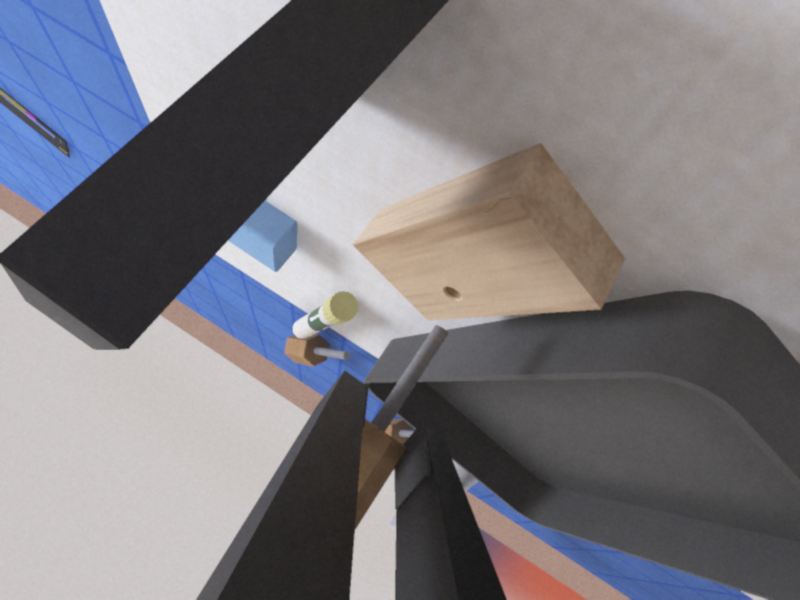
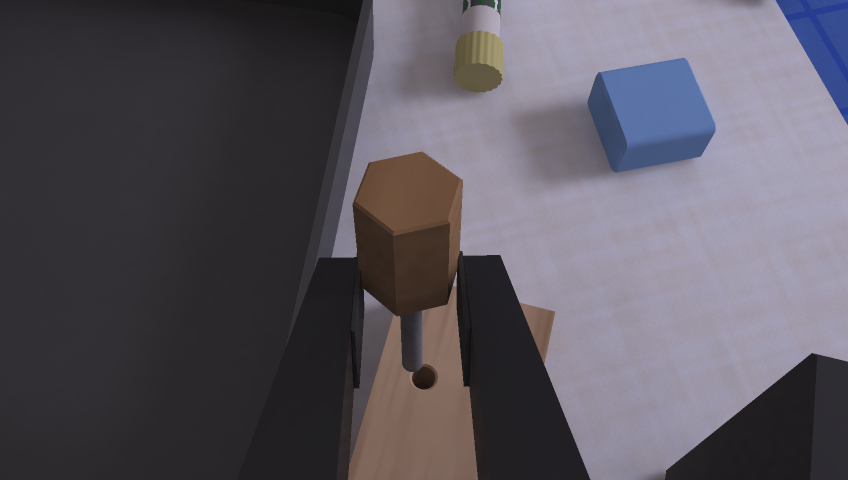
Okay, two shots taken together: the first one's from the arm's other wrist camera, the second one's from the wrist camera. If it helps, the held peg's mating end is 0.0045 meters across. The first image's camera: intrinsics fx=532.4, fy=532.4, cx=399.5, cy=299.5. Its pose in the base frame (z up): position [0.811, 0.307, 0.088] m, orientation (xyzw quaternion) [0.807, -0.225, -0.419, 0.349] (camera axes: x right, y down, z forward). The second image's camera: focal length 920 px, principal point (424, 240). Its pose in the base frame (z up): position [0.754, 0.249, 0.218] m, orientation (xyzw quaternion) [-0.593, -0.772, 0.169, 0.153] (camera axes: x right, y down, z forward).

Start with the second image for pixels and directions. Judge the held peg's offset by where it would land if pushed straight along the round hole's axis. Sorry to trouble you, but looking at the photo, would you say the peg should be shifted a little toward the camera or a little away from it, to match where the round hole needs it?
away

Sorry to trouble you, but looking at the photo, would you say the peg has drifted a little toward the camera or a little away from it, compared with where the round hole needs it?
toward
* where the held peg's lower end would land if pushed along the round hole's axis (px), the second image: (411, 378)
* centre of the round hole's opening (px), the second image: (423, 377)
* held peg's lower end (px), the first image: (442, 329)
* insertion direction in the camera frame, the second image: [-0.04, 0.44, 0.90]
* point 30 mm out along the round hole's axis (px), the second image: (429, 330)

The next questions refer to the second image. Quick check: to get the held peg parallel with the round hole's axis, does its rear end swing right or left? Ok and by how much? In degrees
right, 3.1°

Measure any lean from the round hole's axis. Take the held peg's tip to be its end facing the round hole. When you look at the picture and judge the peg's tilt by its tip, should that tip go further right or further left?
The tip should go further left.
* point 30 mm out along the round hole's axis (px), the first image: (399, 377)

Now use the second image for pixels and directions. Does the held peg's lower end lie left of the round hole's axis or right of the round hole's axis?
left

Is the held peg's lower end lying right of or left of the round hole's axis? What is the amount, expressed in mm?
left, 3 mm
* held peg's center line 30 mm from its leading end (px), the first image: (382, 419)

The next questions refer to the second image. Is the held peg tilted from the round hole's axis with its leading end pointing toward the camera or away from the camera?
toward

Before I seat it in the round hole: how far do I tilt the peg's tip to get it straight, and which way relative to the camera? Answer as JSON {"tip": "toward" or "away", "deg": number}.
{"tip": "away", "deg": 11.1}
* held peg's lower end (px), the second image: (412, 363)
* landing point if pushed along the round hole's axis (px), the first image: (460, 299)
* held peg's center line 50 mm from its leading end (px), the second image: (408, 218)
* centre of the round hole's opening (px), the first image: (452, 294)
